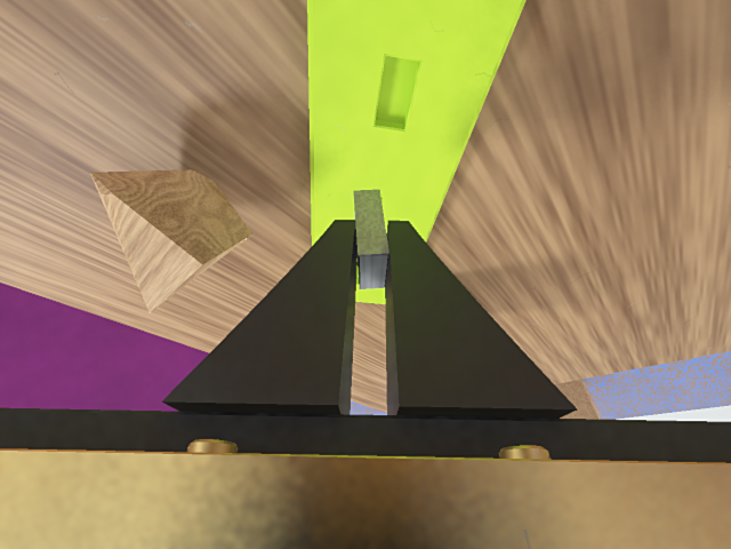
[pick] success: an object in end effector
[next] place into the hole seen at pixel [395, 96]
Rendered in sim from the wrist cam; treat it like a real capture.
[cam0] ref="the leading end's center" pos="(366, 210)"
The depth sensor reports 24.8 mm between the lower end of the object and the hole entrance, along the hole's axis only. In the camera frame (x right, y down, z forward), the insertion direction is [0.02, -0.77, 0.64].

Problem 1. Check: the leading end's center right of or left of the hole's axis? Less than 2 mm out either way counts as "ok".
Left

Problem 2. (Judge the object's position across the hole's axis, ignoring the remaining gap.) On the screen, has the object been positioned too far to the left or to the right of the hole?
It has been positioned too far to the left.

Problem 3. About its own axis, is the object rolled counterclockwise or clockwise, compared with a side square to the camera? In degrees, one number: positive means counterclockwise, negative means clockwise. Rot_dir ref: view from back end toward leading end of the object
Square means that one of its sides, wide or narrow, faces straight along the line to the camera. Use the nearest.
-4

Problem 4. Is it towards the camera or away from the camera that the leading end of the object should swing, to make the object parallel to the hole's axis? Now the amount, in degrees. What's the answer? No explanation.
Away, 7°

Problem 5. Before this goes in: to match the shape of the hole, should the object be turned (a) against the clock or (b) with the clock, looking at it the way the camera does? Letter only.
b

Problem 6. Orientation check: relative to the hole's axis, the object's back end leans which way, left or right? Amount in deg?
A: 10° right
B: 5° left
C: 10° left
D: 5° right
D

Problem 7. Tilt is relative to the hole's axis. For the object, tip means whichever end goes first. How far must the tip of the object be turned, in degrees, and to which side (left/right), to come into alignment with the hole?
5 degrees, right

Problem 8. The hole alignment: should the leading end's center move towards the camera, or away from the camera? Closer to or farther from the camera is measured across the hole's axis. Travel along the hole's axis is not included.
Towards

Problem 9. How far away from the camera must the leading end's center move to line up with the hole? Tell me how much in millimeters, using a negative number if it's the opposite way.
-19.5
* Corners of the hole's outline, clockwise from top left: (385, 56), (420, 62), (404, 130), (374, 125)
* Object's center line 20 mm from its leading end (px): (372, 270)
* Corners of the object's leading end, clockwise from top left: (353, 189), (379, 188), (377, 227), (355, 228)
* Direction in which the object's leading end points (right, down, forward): [-0.08, -0.84, 0.54]
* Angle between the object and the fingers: 9°
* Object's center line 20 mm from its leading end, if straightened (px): (364, 264)
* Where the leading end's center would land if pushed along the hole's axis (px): (368, 163)
